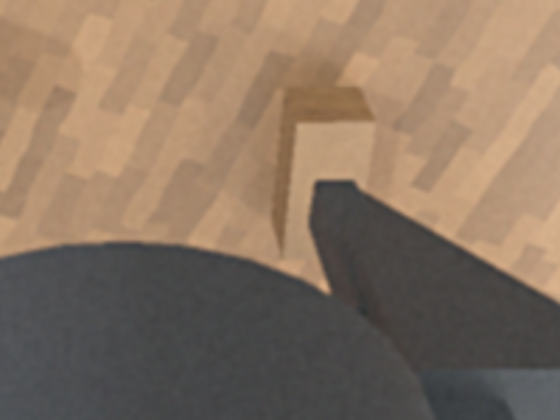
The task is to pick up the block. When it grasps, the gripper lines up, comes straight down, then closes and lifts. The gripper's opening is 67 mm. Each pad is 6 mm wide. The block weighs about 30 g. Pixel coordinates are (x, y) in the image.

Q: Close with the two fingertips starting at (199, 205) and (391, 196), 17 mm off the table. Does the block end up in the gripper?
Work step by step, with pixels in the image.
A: Way in: clear.
The fingers overlap it by 5 mm from their tips.
Width at the pads: 26 mm
Once gripped, the pads press on it head-on.
Weight: about 30 g
Center of mass: (320, 174), 7 mm horizontally from the middle of where it's gripped
The pads can hold that.
Answer: Yes.
